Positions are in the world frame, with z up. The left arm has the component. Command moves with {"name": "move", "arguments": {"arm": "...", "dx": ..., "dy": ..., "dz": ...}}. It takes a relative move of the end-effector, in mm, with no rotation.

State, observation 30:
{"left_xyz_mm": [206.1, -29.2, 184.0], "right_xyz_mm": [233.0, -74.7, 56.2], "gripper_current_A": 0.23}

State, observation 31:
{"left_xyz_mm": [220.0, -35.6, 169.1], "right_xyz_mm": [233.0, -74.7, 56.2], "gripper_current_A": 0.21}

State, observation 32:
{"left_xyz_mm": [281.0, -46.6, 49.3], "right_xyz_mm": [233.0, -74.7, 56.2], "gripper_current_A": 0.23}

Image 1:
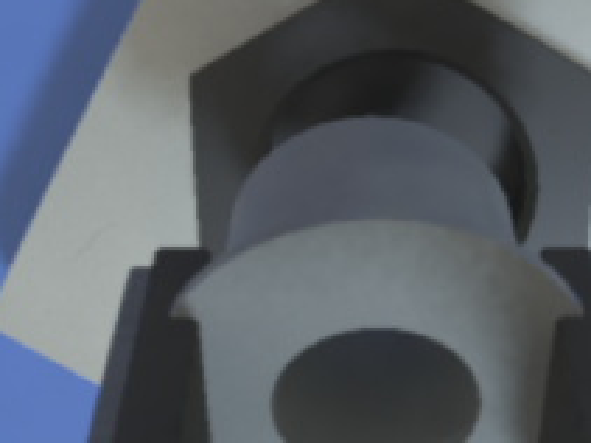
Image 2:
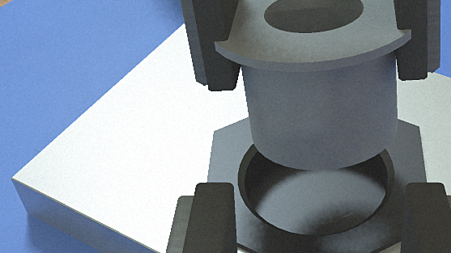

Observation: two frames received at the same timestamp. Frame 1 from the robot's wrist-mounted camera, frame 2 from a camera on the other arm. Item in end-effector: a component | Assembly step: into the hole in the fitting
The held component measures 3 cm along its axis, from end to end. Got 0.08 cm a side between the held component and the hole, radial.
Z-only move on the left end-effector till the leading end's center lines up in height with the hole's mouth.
{"name": "move", "arguments": {"arm": "left", "dx": 0.0, "dy": 0.0, "dz": -15.9}}

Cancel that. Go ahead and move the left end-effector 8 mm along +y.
{"name": "move", "arguments": {"arm": "left", "dx": 0.0, "dy": 8.0, "dz": 0.0}}

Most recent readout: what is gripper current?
0.23 A
